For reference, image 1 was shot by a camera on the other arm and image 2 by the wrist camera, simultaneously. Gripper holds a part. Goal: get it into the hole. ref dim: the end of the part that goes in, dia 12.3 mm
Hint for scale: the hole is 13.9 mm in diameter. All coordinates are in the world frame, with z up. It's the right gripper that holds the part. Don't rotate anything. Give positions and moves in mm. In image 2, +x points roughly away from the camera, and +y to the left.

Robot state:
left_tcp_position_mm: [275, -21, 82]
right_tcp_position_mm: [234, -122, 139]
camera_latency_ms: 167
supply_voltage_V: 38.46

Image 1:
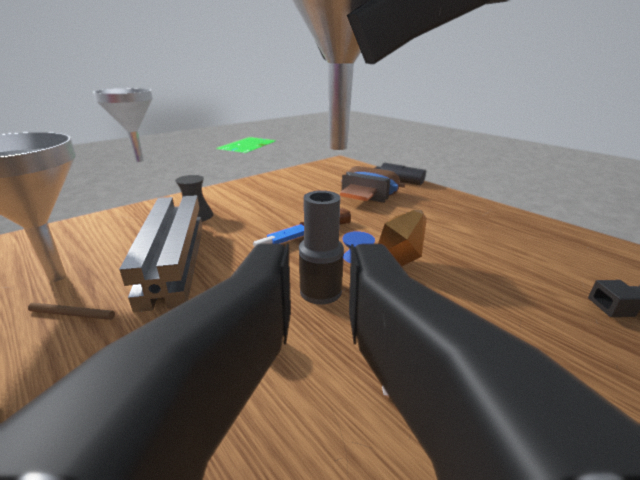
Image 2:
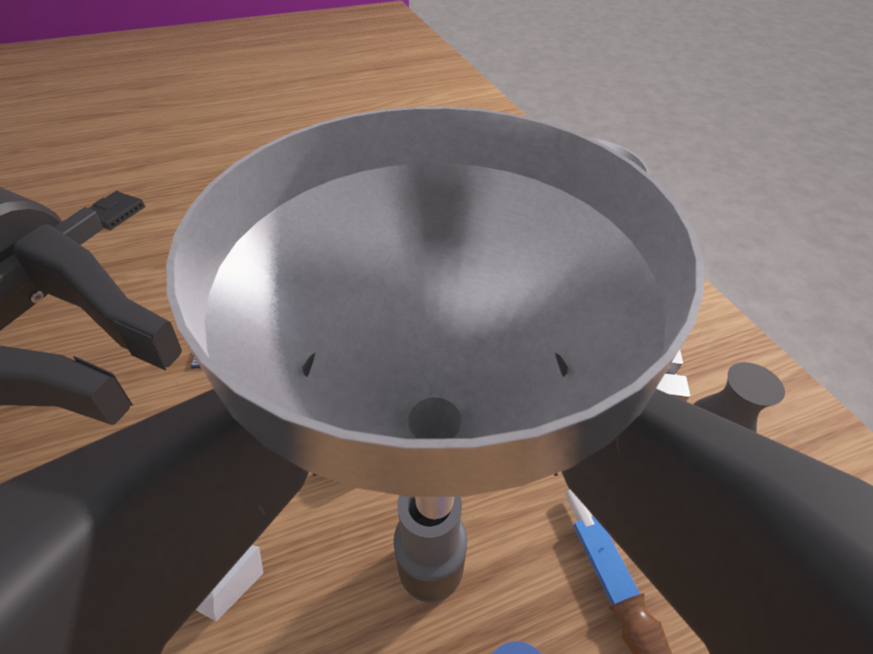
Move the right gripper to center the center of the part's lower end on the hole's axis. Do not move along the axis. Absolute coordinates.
[243, -120, 139]
